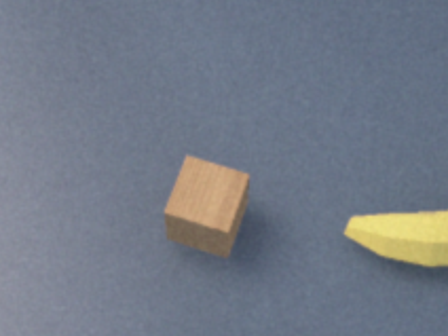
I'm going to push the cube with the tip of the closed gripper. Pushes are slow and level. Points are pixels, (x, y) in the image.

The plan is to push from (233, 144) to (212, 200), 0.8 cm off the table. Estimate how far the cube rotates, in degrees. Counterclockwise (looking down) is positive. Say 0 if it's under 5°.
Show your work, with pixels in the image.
In the image, it goes mostly down.
The center of mass is at (207, 207). Projected to the push's height, it's at (207, 213).
The push's line passes through the center of mass.
Pushing down, through the center of mass, slides it with almost no turn.
Answer: 0
